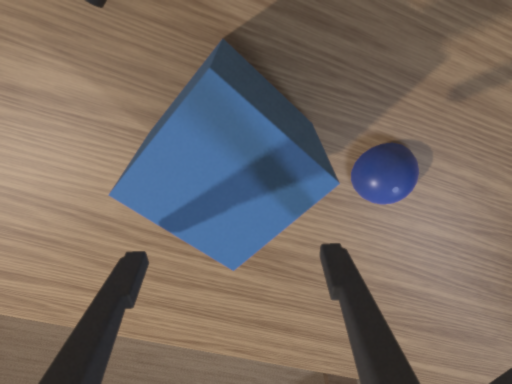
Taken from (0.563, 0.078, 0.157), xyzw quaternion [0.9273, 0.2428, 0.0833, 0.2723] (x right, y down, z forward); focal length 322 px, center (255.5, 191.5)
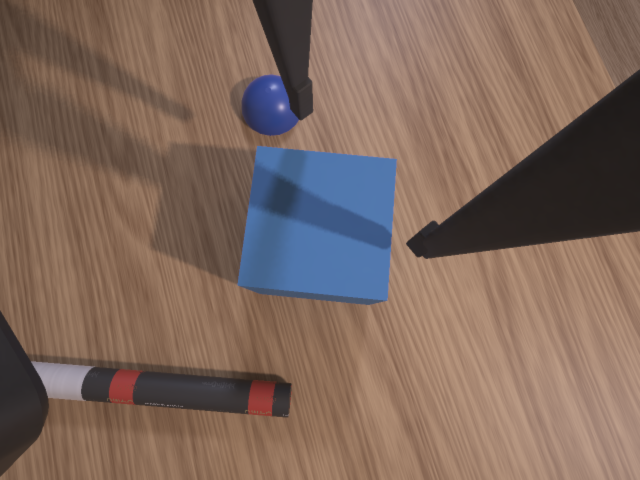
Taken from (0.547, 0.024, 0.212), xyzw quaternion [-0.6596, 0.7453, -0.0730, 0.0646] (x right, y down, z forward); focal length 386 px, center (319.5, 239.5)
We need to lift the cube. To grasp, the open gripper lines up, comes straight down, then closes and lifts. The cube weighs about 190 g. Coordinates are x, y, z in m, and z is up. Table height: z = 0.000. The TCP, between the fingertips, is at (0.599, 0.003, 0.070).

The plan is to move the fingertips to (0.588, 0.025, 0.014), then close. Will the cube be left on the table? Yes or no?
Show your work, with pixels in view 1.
Open fingertips: (172, 133) and (306, 128)
Their height above the table: 0.014 m
Way in: a finger hits the cube at (126, 177).
Answer: Yes

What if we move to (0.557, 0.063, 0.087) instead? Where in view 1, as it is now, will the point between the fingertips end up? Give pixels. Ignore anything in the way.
(187, 41)
